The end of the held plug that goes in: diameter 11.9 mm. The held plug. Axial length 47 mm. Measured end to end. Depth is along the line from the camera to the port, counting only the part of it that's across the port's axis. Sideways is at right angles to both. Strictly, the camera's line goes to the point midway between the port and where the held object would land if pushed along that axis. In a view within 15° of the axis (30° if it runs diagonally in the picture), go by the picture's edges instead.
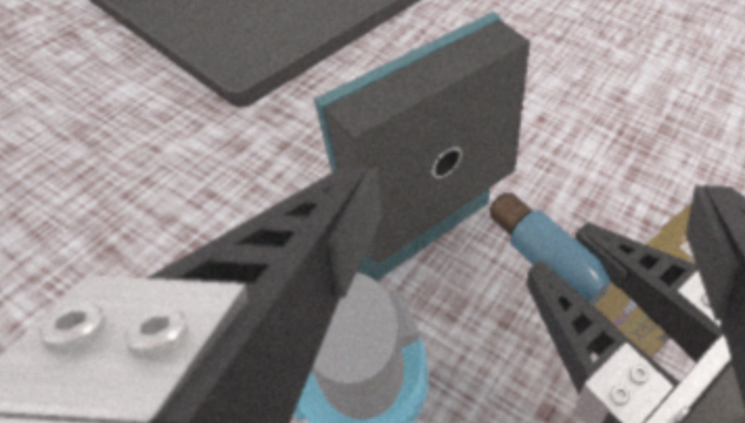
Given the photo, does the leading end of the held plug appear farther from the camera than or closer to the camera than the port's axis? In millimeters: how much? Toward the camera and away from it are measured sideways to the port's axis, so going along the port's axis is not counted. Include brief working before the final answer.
Leading end at (498, 202), port at (447, 162)
Gap along the axis ≈ 27.3 mm
Pushed straight in, it lands at (449, 157)
Its miss has a component of 2.6 px closer to the camera
Scale that way ≈ 1.39 px/mm
Offset = 2.6 / 1.39 = 1.9 mm
Answer: closer, 1.9 mm

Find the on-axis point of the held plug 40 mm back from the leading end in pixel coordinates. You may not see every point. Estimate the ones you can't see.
(583, 279)

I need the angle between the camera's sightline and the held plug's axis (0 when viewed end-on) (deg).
66 degrees

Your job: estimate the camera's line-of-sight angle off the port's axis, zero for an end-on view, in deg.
59 degrees

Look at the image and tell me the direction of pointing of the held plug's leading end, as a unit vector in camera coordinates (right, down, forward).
[-0.69, -0.58, 0.44]

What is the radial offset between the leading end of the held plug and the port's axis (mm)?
2.7 mm
